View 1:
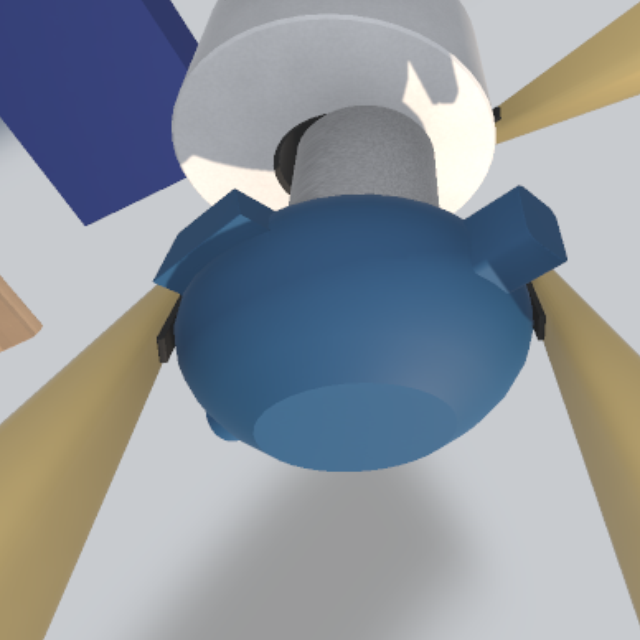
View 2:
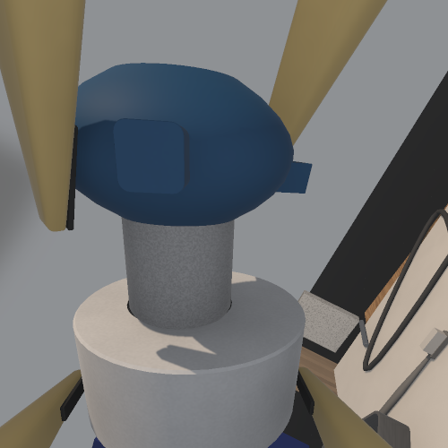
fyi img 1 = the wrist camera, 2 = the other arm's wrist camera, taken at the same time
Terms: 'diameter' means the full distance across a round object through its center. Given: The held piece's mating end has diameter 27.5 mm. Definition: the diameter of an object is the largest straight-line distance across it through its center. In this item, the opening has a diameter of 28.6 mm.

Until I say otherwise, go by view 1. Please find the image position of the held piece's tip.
(366, 154)

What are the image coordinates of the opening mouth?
(348, 167)

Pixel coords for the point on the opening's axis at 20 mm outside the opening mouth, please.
(344, 244)

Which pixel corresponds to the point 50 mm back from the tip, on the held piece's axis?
(358, 401)

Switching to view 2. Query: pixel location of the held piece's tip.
(181, 306)

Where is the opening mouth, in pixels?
(180, 301)

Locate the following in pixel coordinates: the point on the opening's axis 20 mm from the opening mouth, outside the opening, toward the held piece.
(179, 235)

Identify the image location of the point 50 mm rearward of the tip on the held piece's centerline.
(177, 100)

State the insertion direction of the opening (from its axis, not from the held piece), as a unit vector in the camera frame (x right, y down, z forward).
[-0.05, 0.91, 0.40]

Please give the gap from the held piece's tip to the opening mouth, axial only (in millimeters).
1.5 mm

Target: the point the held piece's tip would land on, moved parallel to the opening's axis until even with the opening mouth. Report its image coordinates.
(181, 310)

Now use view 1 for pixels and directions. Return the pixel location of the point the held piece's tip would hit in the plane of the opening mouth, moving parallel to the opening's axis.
(366, 149)

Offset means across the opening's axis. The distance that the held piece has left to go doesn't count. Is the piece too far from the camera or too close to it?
Too close to the camera, by 5.3 mm.
